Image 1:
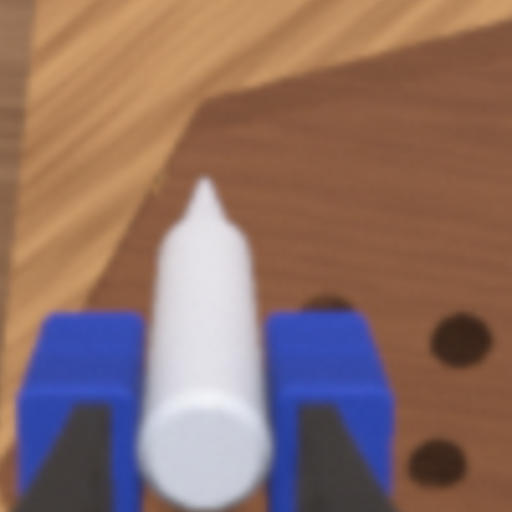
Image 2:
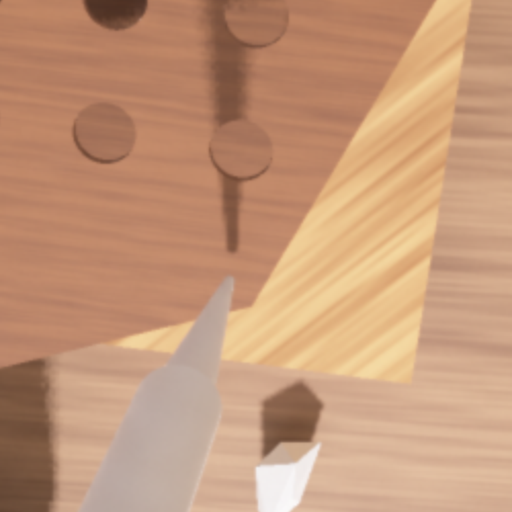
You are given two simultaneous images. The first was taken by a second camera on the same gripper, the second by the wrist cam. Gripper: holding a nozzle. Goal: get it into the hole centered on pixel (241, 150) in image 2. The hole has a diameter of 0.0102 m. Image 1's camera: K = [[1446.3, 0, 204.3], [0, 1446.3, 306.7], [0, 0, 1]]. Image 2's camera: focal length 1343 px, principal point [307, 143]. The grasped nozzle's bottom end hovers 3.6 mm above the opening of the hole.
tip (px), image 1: [204, 184]
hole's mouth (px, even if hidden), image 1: [193, 305]
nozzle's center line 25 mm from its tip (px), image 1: [204, 224]
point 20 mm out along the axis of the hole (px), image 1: [185, 343]
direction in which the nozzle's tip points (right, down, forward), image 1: [0.00, -0.30, 0.95]
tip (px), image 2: [229, 280]
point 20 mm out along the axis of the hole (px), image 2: [228, 191]
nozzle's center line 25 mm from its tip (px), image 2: [202, 345]
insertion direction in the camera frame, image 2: [0.04, -0.29, 0.96]
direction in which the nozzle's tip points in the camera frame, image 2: [0.10, -0.27, 0.96]
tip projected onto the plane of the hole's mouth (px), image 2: [231, 272]
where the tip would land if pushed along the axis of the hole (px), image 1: [206, 180]
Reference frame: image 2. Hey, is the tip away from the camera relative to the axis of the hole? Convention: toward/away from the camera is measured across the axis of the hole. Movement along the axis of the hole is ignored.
yes
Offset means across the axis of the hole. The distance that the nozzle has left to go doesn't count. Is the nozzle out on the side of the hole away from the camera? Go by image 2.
Yes
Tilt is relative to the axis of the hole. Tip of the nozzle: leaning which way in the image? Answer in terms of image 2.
Right
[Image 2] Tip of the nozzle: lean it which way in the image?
Left
